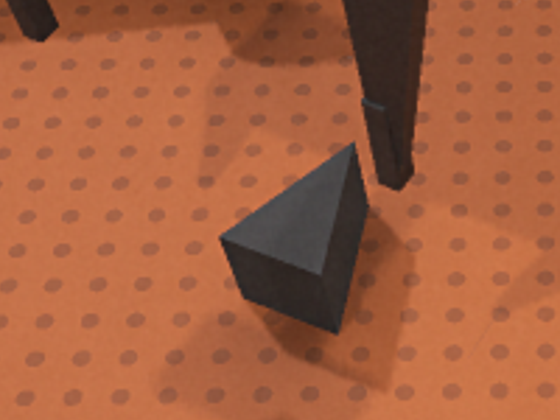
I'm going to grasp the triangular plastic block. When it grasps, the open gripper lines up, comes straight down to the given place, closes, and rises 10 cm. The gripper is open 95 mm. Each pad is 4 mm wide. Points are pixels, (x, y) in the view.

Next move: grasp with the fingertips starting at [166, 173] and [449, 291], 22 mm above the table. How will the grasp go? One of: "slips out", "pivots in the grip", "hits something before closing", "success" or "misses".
success
